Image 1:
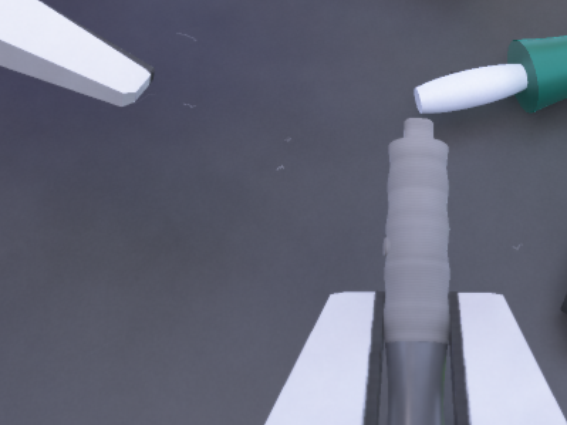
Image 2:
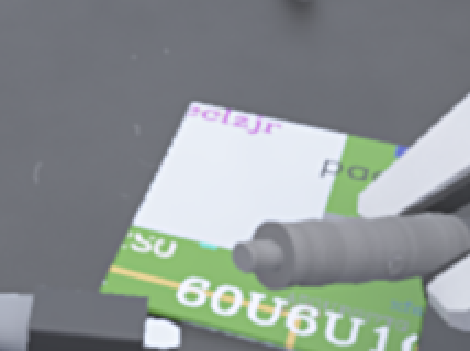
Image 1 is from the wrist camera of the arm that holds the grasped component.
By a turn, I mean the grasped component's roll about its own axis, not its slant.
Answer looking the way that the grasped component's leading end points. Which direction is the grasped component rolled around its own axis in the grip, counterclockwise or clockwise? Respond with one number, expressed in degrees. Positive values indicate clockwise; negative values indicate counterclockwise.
+12
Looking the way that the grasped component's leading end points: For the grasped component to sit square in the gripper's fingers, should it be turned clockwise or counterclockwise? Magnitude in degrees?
counterclockwise, 12 deg
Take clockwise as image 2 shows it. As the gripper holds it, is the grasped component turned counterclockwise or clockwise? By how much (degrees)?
counterclockwise, 12 deg
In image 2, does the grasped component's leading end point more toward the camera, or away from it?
toward
